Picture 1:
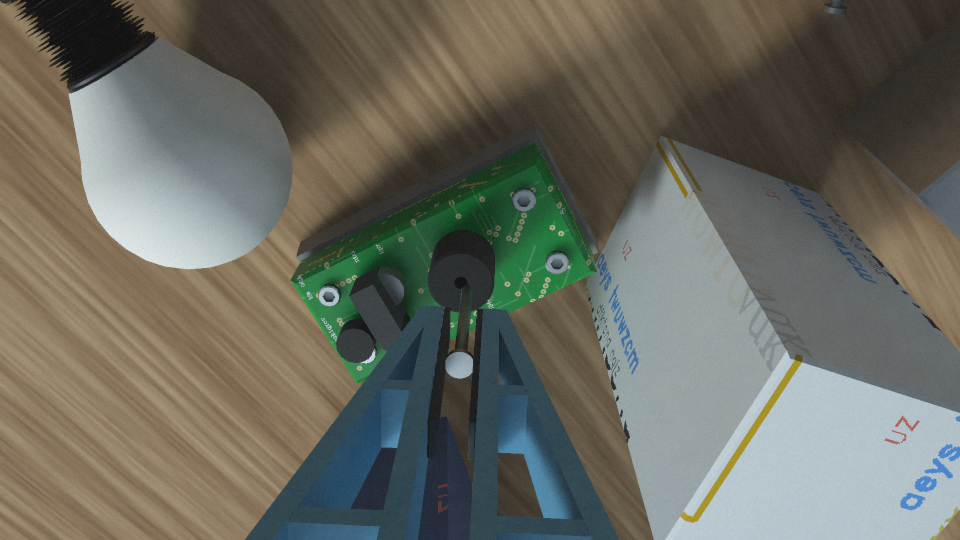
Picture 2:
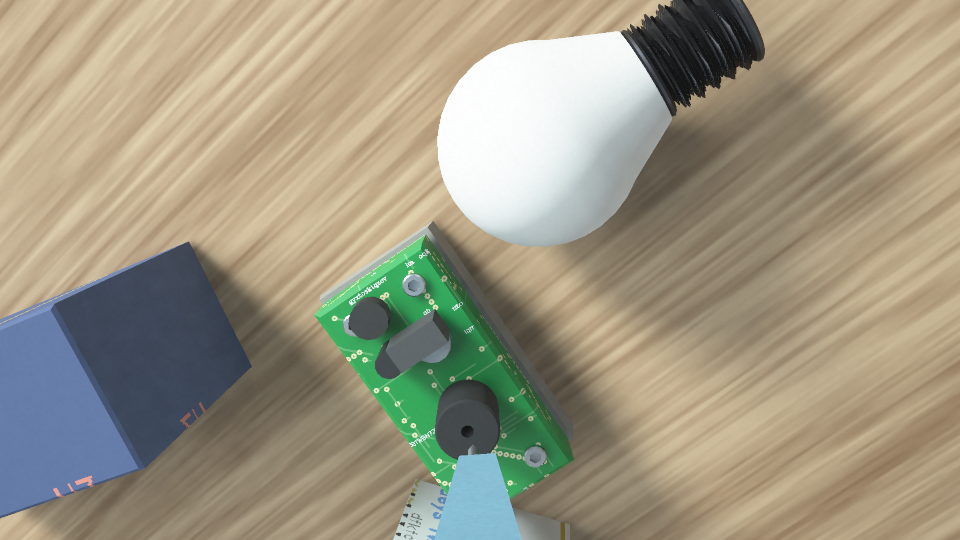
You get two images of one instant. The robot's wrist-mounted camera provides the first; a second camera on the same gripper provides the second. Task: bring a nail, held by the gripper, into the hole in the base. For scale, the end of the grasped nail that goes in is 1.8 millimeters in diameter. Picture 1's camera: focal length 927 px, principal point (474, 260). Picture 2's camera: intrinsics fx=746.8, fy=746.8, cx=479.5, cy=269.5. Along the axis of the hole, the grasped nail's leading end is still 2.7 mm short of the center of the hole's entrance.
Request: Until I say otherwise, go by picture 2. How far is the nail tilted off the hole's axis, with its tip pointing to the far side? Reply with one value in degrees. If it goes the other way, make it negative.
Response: 0

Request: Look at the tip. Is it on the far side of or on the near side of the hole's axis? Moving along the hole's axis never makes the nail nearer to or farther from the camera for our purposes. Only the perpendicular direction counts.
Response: far side
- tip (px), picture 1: (467, 284)
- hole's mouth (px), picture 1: (460, 283)
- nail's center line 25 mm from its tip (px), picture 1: (461, 351)
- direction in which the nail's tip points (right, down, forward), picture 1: [0.03, -0.35, 0.94]
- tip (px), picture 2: (473, 444)
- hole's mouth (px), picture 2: (467, 431)
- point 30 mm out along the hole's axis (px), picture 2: (465, 521)
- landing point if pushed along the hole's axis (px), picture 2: (473, 438)
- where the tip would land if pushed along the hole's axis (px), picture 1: (468, 278)

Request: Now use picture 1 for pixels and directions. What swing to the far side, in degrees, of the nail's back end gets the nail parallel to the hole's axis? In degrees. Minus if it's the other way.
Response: 1

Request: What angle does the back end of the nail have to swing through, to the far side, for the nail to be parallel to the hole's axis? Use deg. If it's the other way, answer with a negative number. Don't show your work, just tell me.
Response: 1
